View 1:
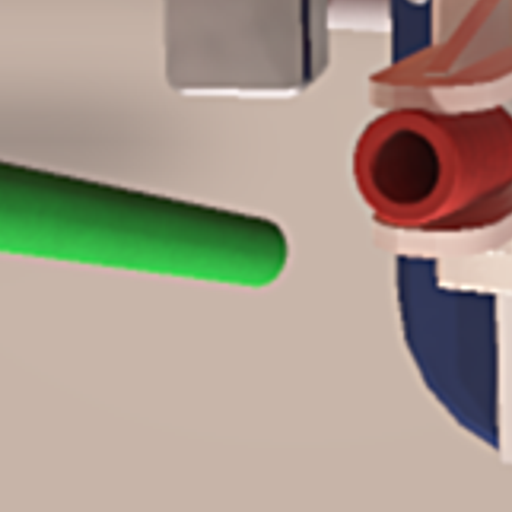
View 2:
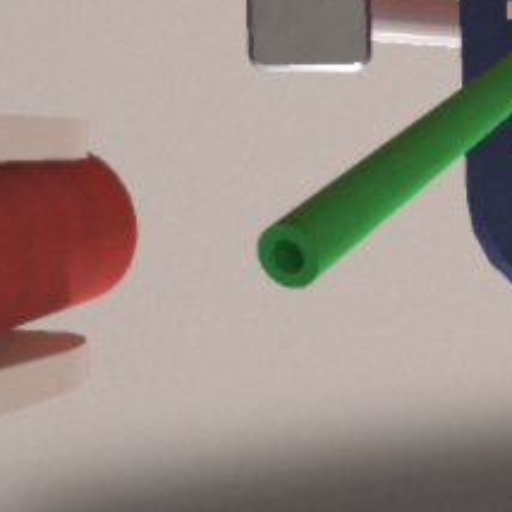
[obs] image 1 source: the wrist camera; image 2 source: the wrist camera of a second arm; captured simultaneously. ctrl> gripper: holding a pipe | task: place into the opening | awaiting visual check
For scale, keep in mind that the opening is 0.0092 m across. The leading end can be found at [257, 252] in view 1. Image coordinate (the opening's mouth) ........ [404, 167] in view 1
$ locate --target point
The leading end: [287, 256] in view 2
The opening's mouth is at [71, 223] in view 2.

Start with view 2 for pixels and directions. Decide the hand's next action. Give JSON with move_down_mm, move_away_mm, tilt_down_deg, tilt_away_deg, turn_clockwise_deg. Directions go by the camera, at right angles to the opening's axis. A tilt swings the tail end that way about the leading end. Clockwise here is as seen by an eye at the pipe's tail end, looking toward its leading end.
{"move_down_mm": -9.7, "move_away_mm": 5.5, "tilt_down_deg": 11, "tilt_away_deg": 8, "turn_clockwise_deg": 0}
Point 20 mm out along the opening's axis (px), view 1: [336, 185]
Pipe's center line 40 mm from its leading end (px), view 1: [27, 211]
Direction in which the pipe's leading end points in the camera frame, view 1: [0.48, 0.26, 0.84]
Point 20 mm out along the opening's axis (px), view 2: [201, 189]
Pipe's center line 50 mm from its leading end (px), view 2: [473, 111]
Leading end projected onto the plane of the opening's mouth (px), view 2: [158, 310]
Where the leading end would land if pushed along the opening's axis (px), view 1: [341, 224]
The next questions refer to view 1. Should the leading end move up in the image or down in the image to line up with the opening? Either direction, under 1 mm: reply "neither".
Up
